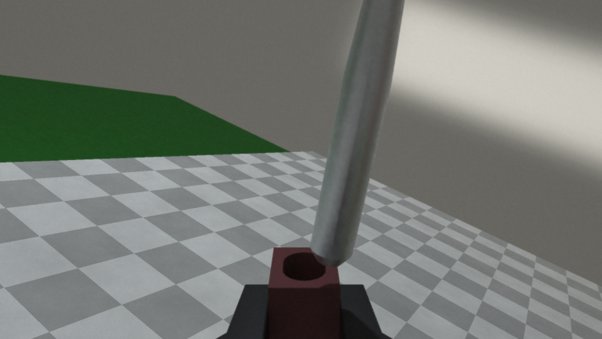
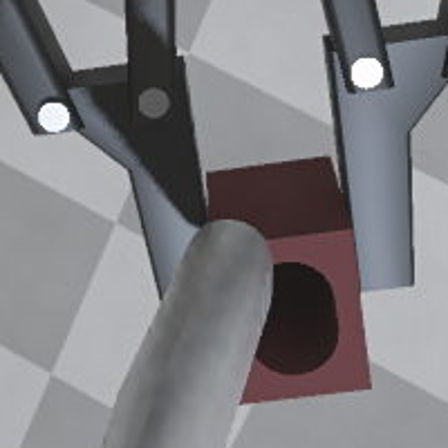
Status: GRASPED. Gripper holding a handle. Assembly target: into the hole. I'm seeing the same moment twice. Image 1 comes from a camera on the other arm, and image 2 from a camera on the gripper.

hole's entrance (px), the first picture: (304, 265)
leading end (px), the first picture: (329, 258)
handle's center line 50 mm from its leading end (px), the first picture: (366, 84)
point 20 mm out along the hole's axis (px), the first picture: (304, 207)
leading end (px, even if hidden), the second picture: (233, 264)
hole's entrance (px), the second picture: (291, 319)
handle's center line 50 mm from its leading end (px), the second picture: (170, 425)
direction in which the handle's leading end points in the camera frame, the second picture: [0.23, -0.29, 0.93]
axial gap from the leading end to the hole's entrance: 10.0 mm
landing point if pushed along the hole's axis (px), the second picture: (231, 241)
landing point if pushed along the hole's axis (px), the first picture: (328, 288)

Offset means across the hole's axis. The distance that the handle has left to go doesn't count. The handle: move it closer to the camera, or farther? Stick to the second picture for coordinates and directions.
Farther

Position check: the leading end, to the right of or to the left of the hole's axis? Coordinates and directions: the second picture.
left

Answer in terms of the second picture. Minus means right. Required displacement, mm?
-7.4 mm

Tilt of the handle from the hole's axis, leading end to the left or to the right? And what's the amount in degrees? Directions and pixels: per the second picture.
right, 10 degrees

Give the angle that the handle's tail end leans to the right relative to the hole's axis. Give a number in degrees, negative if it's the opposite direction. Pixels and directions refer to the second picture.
-10

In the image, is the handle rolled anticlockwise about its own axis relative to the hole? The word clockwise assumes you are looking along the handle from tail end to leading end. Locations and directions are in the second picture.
no

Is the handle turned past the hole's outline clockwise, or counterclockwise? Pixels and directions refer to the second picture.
clockwise

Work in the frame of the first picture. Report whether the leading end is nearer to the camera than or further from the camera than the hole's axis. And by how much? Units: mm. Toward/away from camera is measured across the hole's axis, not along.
nearer, 13.3 mm

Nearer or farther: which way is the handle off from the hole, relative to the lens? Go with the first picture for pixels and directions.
Nearer
